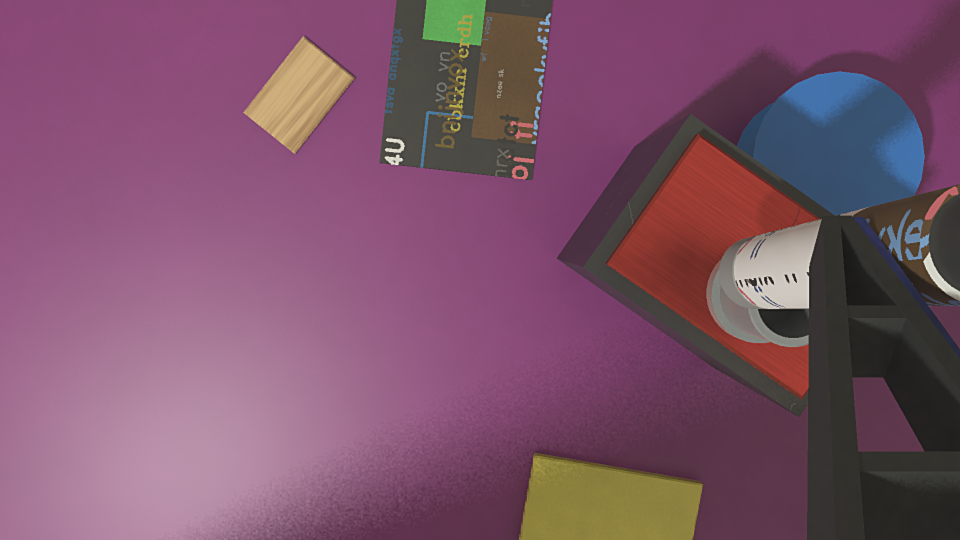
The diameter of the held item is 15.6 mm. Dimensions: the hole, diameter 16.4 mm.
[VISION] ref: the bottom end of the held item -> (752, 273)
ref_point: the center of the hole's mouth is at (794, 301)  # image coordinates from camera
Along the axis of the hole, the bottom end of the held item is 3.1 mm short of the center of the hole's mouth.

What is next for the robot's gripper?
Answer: Tilt the held item's rear end 6° toward the bottom of the picture, pivoting on its leading end. Move the held item 4 mm toward the bottom of the picture and 11 mm to the far side. Then slide it straight in.
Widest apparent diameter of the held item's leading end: 62 px
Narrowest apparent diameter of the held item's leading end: 61 px
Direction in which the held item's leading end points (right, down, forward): [-0.05, 0.04, 1.00]
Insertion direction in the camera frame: [0.00, -0.05, 1.00]
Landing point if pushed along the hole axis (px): (748, 272)
